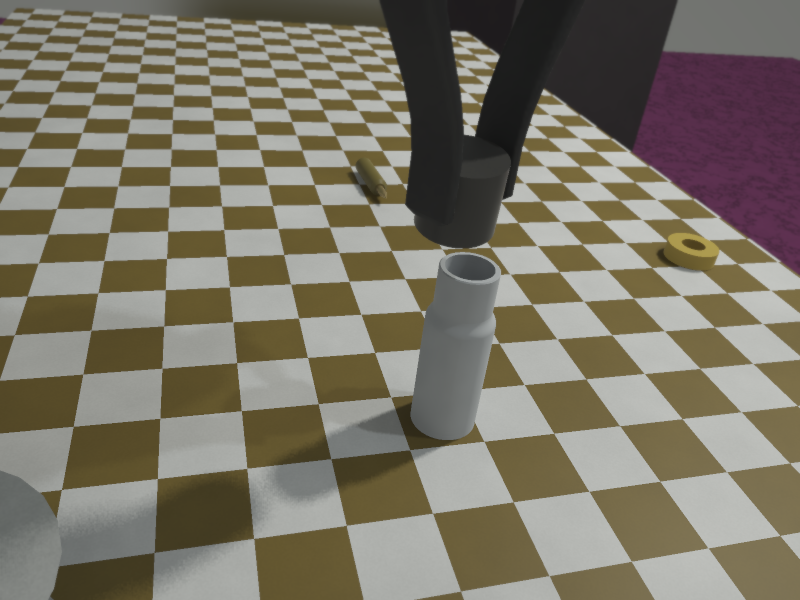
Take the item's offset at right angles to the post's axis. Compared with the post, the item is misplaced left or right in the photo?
Left
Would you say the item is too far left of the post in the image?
Yes
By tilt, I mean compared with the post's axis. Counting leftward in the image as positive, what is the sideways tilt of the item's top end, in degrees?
-2°
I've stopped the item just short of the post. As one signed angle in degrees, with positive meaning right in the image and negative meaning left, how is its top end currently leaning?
2°
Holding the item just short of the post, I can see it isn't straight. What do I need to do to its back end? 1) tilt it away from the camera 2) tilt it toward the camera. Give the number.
1
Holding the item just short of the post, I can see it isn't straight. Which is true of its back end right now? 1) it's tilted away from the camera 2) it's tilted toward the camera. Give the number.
2
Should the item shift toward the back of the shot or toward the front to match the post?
Toward the back
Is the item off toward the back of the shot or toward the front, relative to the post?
Toward the front
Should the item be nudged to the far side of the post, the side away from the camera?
Yes
